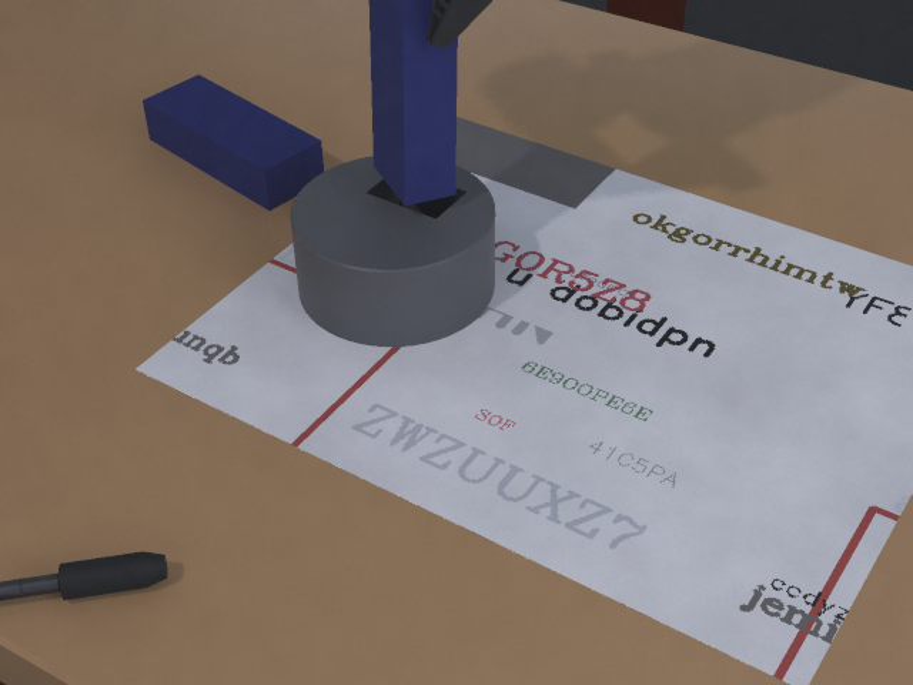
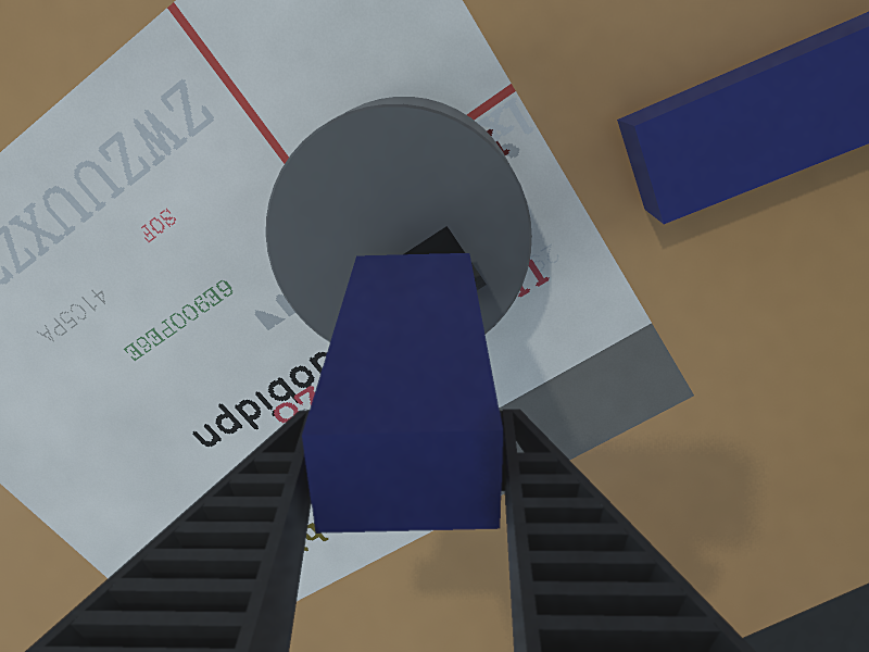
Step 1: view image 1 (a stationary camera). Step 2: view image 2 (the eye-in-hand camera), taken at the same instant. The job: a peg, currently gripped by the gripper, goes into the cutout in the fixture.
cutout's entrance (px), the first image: (416, 192)
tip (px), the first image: (413, 180)
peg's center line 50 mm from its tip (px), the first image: (413, 70)
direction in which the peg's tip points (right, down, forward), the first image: [-0.01, 0.79, 0.61]
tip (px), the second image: (414, 288)
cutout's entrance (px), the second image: (421, 284)
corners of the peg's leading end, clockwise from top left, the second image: (356, 255), (469, 252), (469, 319), (361, 321)
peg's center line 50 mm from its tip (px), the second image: (410, 367)
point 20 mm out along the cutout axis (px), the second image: (418, 307)
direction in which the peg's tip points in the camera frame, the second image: [-0.01, -0.43, 0.90]
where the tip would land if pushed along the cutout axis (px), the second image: (415, 280)
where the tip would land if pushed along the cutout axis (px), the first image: (414, 195)
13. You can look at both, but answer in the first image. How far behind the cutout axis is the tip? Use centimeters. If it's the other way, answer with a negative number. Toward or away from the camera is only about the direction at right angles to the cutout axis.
-0.22
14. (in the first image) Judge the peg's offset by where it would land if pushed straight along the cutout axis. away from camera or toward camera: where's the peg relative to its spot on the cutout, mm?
toward camera, 2.2 mm
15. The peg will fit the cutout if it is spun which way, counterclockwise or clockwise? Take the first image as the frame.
counterclockwise
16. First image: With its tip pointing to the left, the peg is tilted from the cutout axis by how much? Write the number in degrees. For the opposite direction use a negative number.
2
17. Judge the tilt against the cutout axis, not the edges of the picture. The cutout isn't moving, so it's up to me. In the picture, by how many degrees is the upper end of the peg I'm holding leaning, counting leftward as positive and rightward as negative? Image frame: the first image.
-2°
